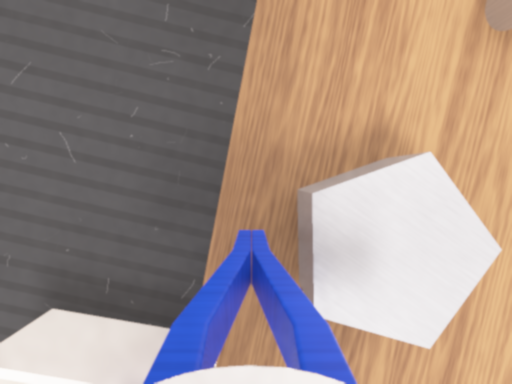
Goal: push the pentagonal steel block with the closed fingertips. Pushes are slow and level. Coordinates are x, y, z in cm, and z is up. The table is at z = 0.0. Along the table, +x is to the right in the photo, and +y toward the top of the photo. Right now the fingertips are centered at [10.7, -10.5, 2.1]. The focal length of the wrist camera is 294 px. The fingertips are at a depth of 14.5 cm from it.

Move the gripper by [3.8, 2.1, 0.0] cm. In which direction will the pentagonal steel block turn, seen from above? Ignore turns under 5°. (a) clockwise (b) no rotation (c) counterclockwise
a

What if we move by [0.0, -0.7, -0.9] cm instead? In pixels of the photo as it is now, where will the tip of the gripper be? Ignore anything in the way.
[251, 257]
